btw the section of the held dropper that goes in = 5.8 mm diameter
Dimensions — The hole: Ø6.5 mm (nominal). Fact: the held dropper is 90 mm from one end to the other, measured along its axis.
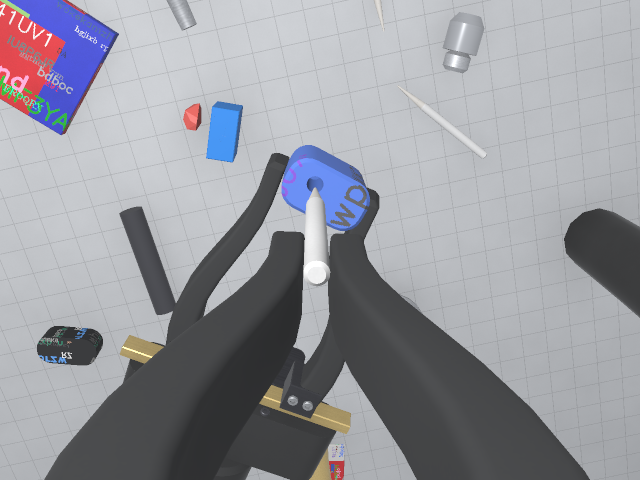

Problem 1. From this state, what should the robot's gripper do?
Shift the held dropper 0.8 mm toward the bottom of the picture. Then guide it straight in.
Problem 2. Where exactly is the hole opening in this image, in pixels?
(315, 184)
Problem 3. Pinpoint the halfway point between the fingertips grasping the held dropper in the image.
(316, 261)
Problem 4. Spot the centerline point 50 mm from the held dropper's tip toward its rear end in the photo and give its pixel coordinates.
(315, 226)
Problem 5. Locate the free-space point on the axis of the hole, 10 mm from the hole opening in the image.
(315, 190)
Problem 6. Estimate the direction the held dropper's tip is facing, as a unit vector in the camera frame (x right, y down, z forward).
[-0.01, -0.30, 0.95]
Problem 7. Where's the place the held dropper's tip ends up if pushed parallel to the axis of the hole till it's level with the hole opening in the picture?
(315, 182)
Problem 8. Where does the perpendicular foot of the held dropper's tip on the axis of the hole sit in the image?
(315, 191)
